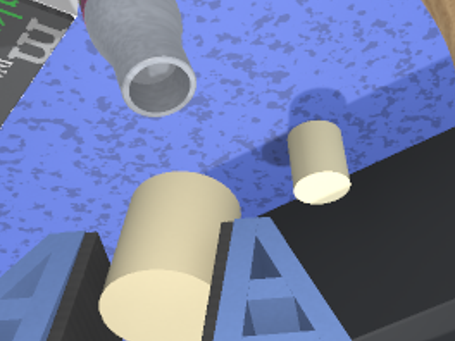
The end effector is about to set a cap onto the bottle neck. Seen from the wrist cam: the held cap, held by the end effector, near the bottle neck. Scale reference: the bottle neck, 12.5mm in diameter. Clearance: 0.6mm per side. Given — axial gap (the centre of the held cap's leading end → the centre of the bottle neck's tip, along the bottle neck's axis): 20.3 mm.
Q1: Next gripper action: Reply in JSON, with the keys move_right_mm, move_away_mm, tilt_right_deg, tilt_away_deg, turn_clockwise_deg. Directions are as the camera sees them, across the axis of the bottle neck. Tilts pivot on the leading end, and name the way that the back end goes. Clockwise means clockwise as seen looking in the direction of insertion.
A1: {"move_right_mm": 2.8, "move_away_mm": -9.9, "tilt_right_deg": 21, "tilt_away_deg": 4, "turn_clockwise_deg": 0}
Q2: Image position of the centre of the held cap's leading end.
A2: [186, 210]
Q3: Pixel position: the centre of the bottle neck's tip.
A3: [160, 88]
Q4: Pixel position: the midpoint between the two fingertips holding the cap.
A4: [173, 267]
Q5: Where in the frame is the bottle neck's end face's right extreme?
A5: [195, 76]
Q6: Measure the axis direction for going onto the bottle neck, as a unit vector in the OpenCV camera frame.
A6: [-0.44, -0.57, 0.70]
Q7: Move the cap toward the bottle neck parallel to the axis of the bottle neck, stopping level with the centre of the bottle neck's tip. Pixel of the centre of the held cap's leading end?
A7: [159, 136]
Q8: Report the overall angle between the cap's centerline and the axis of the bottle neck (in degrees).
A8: 22
